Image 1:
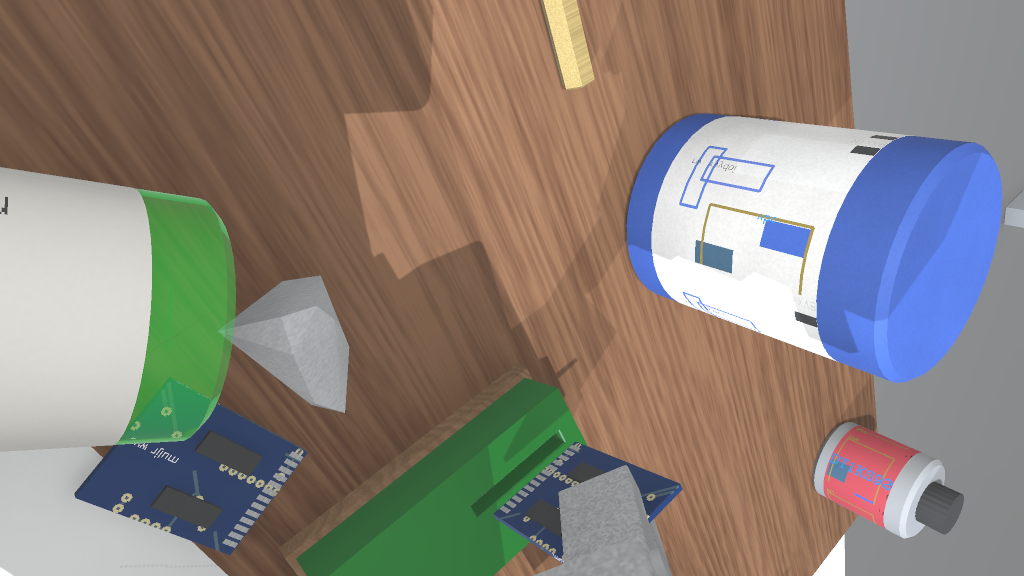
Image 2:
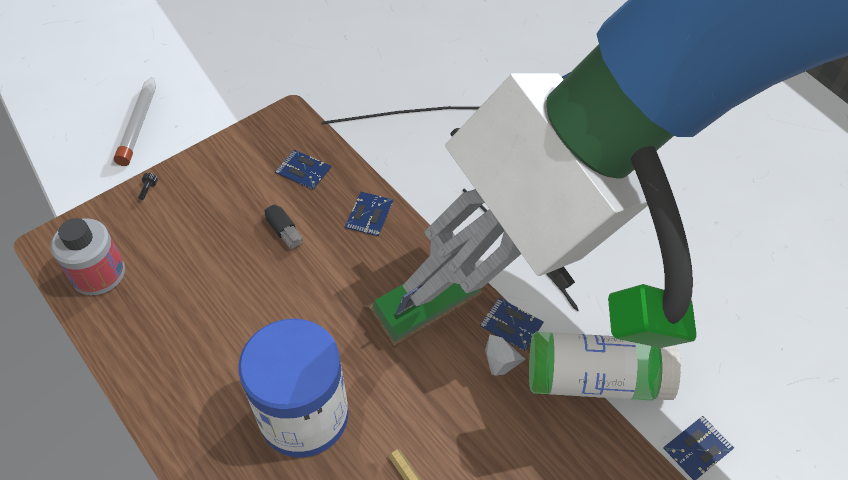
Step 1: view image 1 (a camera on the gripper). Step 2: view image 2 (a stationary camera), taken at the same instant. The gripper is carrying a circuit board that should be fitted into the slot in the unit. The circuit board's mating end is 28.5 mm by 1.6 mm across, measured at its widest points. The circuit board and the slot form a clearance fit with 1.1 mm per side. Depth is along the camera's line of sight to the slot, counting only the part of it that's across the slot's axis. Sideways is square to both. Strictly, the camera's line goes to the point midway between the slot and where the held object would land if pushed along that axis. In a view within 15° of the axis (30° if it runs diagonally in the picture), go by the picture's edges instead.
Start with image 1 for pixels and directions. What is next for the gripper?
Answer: It's lined up and straight, so slide it straight in.
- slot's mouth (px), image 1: (519, 473)
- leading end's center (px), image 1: (536, 478)
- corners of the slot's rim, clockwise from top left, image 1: (471, 506), (559, 431), (564, 442), (478, 517)
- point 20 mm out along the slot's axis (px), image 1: (563, 496)
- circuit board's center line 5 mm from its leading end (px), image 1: (547, 484)
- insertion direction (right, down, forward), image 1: [-0.51, -0.05, 0.86]
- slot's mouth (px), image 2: (412, 306)
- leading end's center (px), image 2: (413, 304)
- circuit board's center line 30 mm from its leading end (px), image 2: (419, 290)
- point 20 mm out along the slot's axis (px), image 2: (416, 297)
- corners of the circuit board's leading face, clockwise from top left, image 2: (395, 313), (429, 293), (430, 295), (397, 315)
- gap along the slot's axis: 0.0072 m
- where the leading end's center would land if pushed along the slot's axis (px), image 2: (411, 307)
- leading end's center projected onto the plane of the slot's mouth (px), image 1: (521, 470)
